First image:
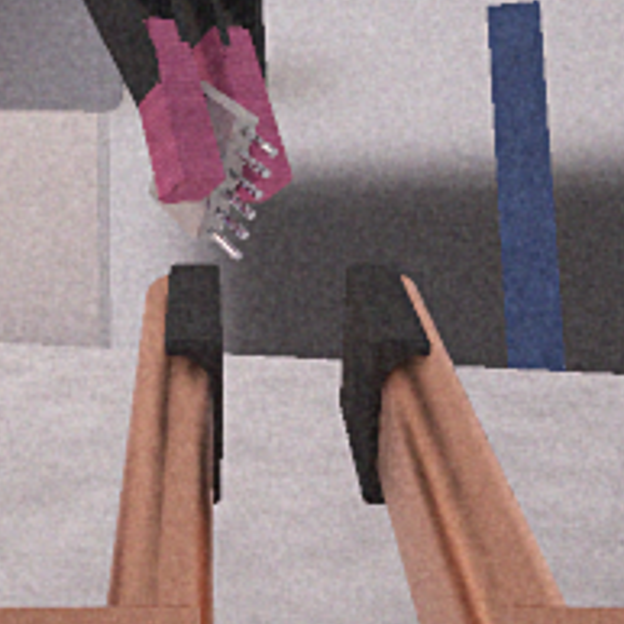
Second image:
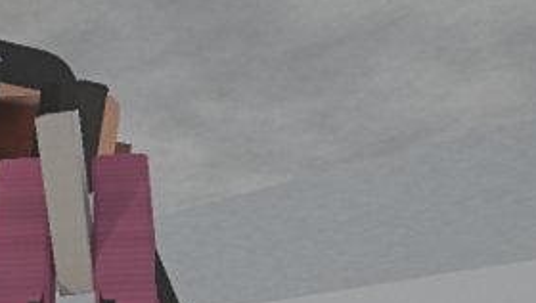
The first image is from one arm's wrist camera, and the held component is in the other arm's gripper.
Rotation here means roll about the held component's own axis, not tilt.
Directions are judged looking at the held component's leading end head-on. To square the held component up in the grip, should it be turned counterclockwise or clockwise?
Counterclockwise
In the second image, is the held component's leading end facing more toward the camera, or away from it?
Away
